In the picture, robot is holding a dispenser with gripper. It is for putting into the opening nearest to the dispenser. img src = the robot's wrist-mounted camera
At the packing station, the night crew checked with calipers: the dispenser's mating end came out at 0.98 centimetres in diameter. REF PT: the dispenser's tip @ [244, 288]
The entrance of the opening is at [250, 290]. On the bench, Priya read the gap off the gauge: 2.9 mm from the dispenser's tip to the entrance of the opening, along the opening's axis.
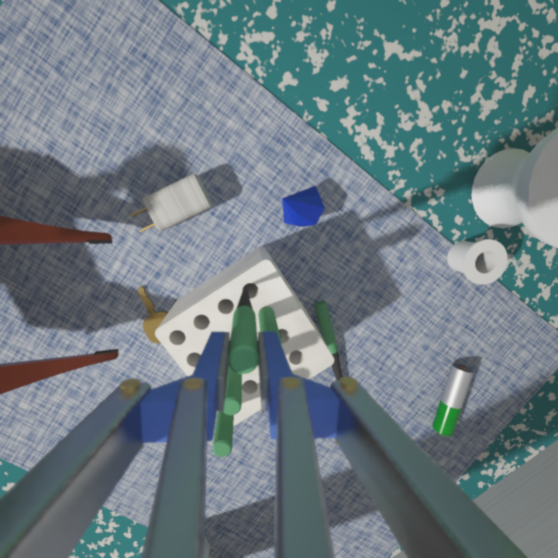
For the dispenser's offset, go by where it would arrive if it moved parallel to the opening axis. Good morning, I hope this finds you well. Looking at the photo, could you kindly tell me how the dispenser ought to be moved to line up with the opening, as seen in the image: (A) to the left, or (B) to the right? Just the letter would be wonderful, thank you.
B

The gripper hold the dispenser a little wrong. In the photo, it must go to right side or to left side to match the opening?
Right side

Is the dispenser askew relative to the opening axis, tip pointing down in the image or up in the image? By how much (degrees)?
0°

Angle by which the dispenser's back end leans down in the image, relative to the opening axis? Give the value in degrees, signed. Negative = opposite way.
0

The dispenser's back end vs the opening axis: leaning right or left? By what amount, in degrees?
0°

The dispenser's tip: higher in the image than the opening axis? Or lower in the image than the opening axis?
Higher
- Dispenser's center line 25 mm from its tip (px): [244, 299]
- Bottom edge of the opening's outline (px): [250, 298]
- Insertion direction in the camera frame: [-0.09, -0.22, 0.97]
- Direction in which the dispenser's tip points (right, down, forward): [-0.09, -0.22, 0.97]
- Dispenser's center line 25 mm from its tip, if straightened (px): [244, 299]
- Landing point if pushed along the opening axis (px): [244, 287]
